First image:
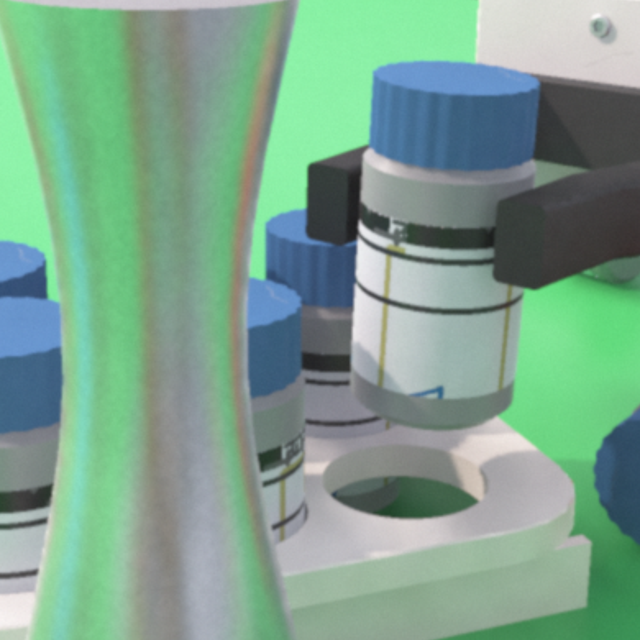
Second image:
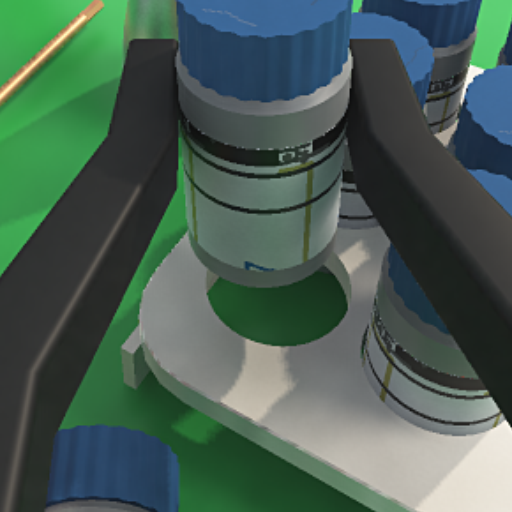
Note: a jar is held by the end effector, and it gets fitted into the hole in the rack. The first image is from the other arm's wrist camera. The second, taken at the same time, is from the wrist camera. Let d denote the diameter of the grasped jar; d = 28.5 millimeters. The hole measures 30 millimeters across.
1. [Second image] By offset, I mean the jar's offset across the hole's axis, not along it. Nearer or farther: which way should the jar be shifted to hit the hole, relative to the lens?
Farther

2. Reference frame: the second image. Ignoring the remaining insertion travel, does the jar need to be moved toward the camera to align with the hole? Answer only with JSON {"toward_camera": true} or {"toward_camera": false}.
{"toward_camera": false}

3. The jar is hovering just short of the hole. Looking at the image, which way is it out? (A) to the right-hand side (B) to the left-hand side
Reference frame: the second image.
B

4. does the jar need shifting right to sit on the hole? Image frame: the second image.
yes

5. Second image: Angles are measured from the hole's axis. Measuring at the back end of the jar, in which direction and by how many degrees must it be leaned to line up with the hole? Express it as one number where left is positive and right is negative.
-2°

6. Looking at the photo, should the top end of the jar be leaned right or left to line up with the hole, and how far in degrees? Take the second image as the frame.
Right, 2°

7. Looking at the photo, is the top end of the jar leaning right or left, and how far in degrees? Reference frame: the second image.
Left, 2°
